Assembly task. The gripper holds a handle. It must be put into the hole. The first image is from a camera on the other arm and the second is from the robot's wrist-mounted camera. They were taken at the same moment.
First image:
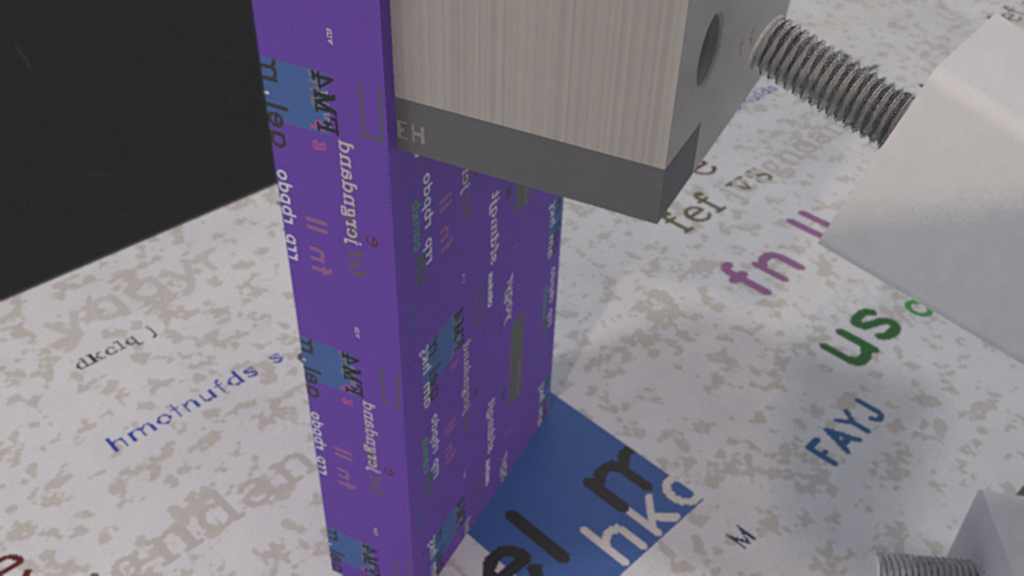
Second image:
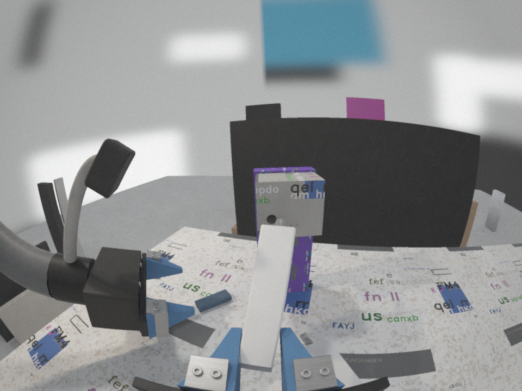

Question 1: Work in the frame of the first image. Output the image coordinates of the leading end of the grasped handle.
(764, 40)
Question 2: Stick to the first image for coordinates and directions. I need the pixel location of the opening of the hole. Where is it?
(710, 51)
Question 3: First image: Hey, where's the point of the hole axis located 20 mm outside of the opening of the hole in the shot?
(870, 86)
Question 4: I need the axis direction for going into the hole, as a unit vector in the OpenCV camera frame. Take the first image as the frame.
[-0.89, -0.30, 0.34]
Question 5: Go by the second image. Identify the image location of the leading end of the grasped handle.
(280, 221)
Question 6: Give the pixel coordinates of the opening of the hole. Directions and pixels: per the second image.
(271, 219)
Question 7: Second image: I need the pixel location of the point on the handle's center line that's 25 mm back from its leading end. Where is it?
(277, 241)
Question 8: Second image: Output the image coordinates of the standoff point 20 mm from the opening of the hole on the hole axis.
(273, 229)
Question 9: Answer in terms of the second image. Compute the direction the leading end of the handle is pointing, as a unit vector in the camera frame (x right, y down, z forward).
[0.16, -0.53, 0.83]
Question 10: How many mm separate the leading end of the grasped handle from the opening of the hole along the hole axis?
5 mm
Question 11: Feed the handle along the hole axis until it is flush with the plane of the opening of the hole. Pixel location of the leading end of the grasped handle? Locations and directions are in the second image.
(279, 219)
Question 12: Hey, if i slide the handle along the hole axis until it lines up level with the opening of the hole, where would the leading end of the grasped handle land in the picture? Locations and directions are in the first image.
(726, 32)
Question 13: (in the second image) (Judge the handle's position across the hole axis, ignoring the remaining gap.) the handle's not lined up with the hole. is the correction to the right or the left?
to the left
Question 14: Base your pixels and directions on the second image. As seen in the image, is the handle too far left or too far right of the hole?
Too far right
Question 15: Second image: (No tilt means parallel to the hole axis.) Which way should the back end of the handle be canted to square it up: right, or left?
It should be canted right.
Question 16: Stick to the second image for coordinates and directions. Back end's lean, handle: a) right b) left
b
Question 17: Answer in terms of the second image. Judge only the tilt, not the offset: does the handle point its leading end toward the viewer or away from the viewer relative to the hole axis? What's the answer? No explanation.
Toward
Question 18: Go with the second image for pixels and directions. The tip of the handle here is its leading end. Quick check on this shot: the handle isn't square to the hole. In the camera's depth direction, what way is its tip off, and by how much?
Toward the camera, 14°
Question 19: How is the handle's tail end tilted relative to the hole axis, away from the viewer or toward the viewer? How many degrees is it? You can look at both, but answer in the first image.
4° toward
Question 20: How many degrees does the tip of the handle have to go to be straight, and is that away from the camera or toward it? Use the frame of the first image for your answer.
4°, toward the camera
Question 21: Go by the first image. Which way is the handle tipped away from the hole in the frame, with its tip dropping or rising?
rising
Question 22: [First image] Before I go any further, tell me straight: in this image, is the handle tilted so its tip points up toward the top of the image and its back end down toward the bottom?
Yes
